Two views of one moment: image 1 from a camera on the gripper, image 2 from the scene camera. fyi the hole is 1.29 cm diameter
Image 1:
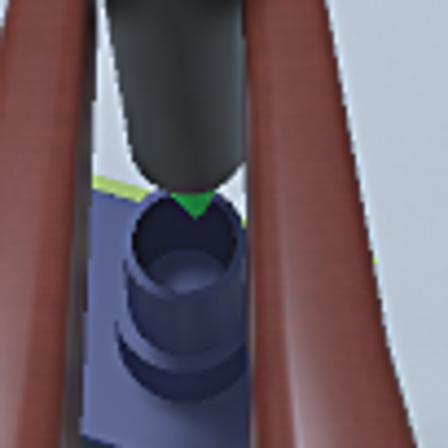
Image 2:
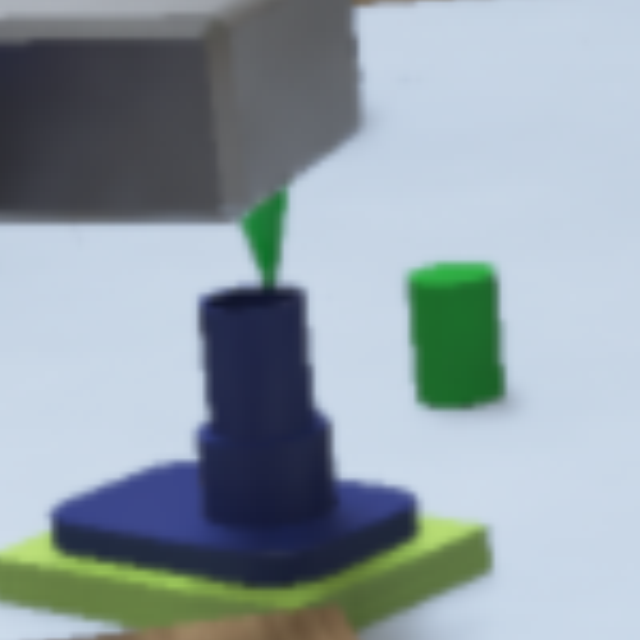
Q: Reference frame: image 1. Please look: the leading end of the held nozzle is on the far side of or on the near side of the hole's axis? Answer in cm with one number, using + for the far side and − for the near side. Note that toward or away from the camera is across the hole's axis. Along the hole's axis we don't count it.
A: +0.4

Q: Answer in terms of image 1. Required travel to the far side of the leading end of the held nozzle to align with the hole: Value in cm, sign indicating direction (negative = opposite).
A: -0.4

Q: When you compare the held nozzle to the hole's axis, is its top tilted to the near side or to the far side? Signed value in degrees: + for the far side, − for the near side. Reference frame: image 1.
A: 0
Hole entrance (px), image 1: [184, 240]
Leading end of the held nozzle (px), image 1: [196, 208]
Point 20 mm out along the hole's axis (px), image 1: [182, 168]
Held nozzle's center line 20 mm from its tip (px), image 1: [188, 135]
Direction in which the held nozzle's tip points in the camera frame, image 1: [0.04, 0.60, 0.80]
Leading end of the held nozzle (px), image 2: [270, 282]
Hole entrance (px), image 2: [251, 297]
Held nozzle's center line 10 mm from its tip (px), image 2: [261, 214]
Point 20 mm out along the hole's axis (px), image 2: [238, 159]
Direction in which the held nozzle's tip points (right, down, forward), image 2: [0.16, 0.95, 0.28]
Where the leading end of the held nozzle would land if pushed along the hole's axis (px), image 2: [271, 290]
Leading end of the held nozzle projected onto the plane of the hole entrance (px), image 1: [196, 212]

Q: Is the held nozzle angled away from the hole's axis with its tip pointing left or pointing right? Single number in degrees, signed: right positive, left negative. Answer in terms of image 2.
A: +2
